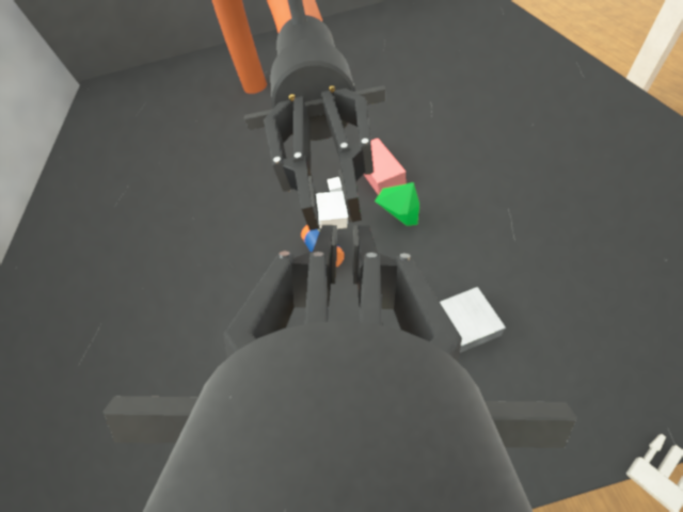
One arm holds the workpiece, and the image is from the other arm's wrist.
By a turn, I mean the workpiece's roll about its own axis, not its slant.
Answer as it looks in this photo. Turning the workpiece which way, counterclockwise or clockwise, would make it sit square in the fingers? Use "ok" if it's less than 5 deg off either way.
Counterclockwise
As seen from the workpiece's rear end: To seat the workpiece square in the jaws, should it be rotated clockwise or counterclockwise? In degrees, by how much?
Clockwise, 9 deg
